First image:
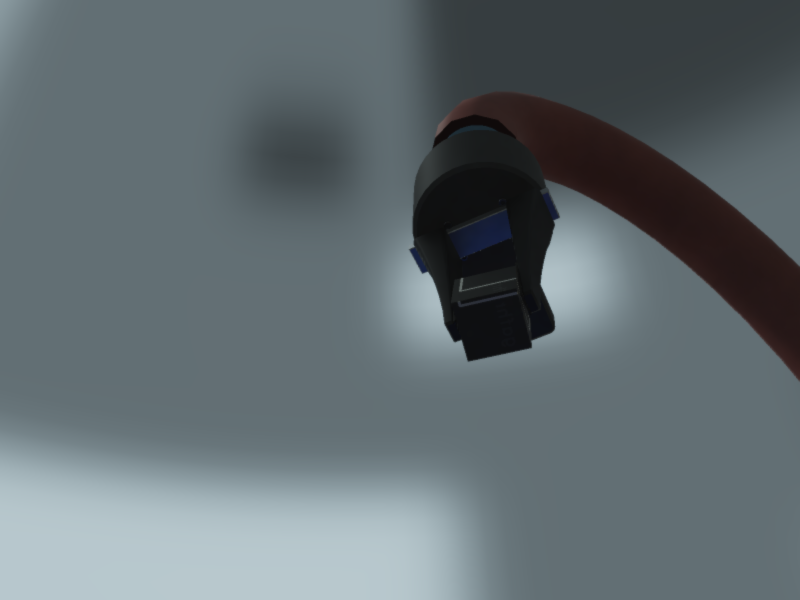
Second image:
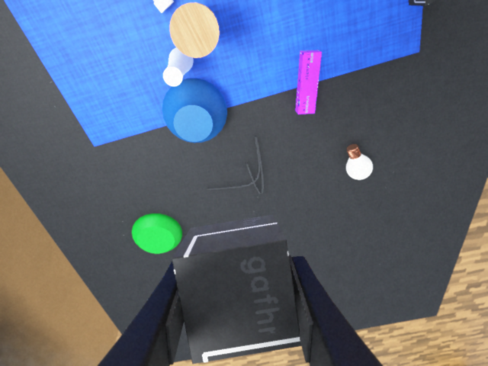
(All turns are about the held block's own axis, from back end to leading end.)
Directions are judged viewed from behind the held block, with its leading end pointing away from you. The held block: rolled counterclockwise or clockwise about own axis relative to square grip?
counterclockwise

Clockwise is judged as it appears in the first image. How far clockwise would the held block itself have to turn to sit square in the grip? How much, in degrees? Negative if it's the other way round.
-9
